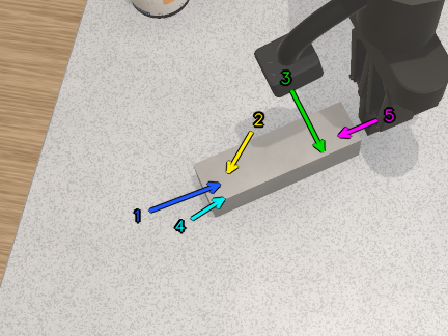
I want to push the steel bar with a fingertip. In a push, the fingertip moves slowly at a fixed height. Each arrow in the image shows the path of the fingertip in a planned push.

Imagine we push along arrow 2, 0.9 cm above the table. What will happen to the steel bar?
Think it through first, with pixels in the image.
The push goes from (251, 132) to (228, 171).
In the image, it goes mostly down.
The center of mass is at (278, 159).
The push's line passes left of the center of mass.
Pushing down, left of the center of mass, turns it counterclockwise.
Answer: It slides, and turns counterclockwise by about 15° (seen from above).
